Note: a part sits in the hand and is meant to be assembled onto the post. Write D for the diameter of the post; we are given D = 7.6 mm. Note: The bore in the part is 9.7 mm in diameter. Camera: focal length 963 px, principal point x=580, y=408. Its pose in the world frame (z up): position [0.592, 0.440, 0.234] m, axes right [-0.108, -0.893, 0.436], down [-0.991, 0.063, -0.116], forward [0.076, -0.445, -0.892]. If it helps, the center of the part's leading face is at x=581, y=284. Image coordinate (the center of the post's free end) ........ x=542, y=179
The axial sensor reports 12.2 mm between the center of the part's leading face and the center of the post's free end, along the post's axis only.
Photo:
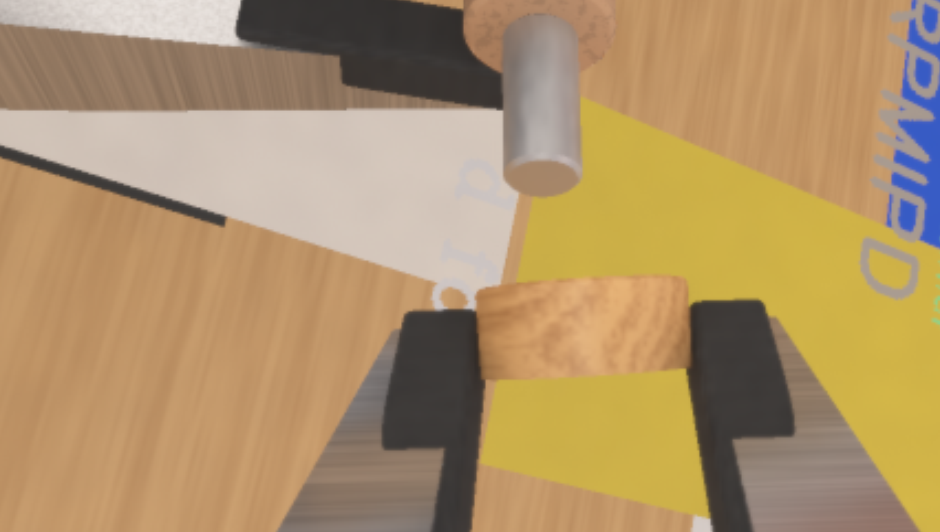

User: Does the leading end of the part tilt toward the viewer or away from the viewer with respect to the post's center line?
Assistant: Toward
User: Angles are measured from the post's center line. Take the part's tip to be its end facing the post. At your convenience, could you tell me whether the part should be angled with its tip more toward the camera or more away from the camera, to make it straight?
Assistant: Away
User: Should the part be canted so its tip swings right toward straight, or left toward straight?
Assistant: Right
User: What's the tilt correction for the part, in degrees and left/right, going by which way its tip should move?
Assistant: 2° right
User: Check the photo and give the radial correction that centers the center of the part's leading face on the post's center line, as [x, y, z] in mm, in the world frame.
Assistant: [-0.3, 2.0, -3.5]
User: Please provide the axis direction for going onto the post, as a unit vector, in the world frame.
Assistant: [0.97, -0.17, -0.18]
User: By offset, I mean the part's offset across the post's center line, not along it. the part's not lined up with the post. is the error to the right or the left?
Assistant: to the right
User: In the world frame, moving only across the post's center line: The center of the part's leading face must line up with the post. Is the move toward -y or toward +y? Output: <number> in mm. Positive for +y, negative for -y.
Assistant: 2.0
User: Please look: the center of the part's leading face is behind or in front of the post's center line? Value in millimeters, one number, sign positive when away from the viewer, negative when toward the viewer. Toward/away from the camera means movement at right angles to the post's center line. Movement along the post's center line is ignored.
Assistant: -2.4
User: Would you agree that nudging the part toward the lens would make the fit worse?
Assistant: Yes
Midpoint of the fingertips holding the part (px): x=584, y=338
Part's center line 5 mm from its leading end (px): x=584, y=340
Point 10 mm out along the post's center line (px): x=544, y=274
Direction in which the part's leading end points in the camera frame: [-0.06, -1.00, -0.07]
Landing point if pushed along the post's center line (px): x=577, y=164
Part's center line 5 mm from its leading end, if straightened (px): x=583, y=336
